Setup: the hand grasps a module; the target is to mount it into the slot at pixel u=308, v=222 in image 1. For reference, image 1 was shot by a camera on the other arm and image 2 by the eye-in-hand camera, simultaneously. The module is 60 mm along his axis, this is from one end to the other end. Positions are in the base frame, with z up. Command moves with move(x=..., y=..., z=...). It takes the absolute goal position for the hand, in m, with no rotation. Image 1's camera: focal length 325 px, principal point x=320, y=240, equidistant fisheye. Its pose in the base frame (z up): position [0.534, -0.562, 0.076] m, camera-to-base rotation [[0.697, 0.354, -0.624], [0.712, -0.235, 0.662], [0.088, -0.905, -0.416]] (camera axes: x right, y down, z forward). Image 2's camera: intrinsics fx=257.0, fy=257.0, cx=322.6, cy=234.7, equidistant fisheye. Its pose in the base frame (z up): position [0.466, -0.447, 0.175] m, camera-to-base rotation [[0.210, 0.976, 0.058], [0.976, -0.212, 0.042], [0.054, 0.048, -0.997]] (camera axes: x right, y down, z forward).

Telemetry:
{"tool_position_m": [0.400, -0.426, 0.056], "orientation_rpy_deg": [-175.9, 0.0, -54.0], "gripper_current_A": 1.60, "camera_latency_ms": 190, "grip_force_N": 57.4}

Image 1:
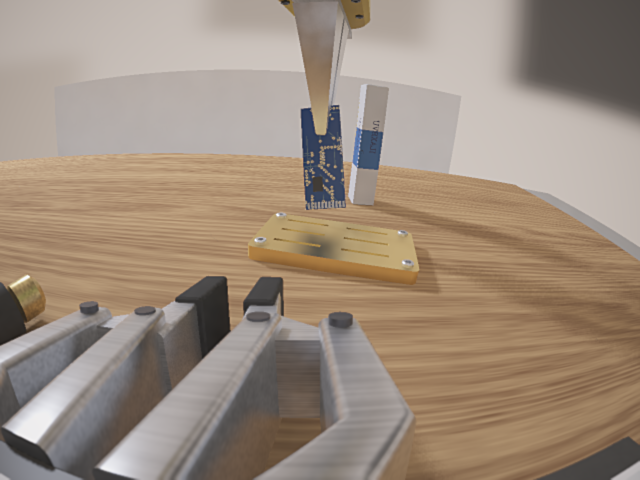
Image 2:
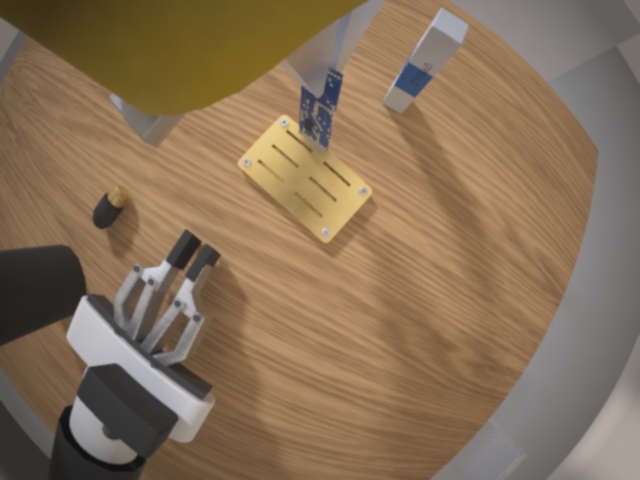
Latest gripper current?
1.60 A
